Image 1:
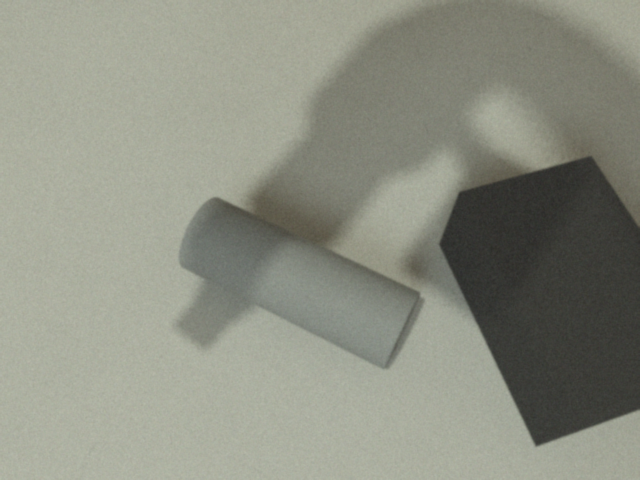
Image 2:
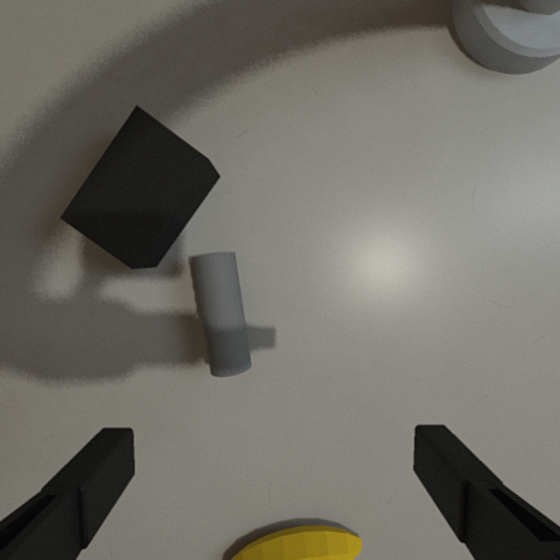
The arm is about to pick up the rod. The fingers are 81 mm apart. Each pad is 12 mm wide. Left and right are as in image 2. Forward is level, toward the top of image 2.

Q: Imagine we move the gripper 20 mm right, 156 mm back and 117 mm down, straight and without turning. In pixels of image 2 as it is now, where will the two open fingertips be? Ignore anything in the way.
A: (246, 549) and (357, 548)

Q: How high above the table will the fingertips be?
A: 5 mm

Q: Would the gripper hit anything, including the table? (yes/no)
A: yes
